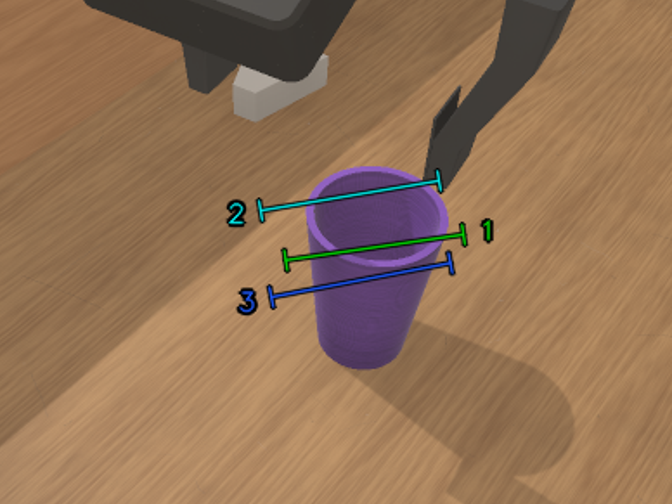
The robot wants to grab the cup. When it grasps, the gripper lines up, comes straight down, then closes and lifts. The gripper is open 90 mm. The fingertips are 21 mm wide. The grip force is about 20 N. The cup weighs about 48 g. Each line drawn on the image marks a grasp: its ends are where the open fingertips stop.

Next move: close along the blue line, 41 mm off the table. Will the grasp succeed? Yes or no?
Yes
